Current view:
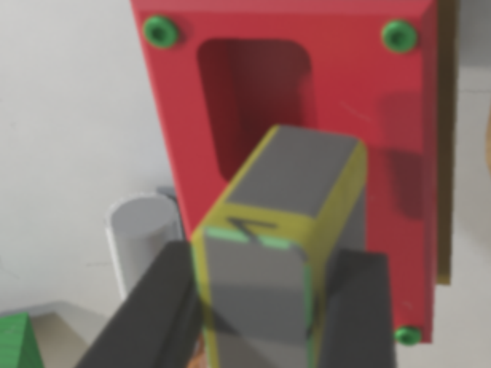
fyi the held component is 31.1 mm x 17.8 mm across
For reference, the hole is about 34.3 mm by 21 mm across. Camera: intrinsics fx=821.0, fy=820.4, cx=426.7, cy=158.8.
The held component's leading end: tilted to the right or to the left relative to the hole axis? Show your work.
Leading end at (320, 201)
30 mm back along its center line: (259, 310)
If it were straight, that would be at (290, 325)
The difference has a component of 34.5 px to the left
At about 6.53 px/mm, that's 34.5 / 6.53 = 5.3 mm
Its rear end leans asin(5.3 / 30) = 10° that way, so its leading end points to the right
Final answer: right
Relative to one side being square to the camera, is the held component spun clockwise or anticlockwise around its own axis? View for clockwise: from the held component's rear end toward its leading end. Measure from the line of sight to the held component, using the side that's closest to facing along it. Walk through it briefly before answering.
Across its leading end, its midline runs from (277, 194) to (363, 208)
Square to the camera, that would run from (280, 180) to (359, 223)
So it's rolled about 25° anticlockwise
Final answer: anticlockwise
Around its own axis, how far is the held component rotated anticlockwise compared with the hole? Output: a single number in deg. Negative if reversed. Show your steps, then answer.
Across its leading end, its midline runs from (277, 194) to (363, 208)
Matched to the hole, that would run from (277, 196) to (363, 207)
So it's rolled about 2° clockwise
Final answer: -2
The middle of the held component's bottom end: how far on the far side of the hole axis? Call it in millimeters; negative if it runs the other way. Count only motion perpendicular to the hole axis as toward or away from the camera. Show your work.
Leading end at (320, 201), hole at (262, 118)
Gap along the axis ≈ 11.9 mm
Pushed straight in, it lands at (329, 162)
Its miss has a component of 23.1 px further from the camera
Scale that way ≈ 4.13 px/mm
Offset = 23.1 / 4.13 = 5.6 mm
Final answer: 5.6
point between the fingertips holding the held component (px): (280, 257)
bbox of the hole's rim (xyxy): [191, 36, 324, 190]
